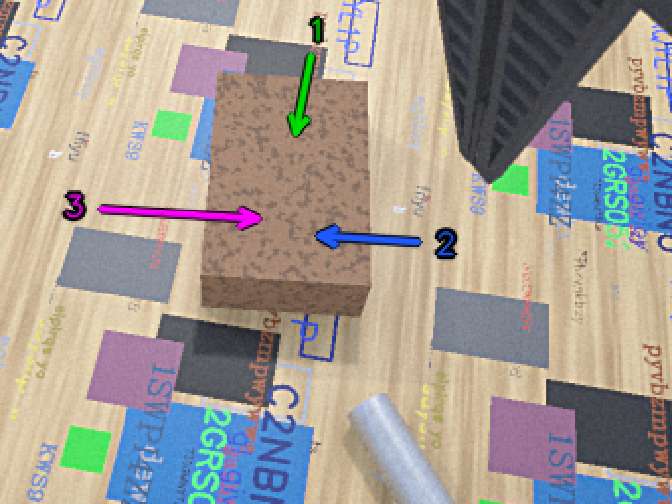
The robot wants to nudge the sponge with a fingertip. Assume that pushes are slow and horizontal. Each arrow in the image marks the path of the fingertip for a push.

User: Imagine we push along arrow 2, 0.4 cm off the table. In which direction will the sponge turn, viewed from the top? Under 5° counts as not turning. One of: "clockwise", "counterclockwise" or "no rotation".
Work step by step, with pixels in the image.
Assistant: The push goes from (417, 242) to (319, 236).
In the image, it goes mostly left.
The center of mass is at (286, 190). Projected to the push's height, it's at (285, 203).
The push's line passes below the center of mass.
Pushing left, below the center of mass, turns it clockwise.
Answer: clockwise
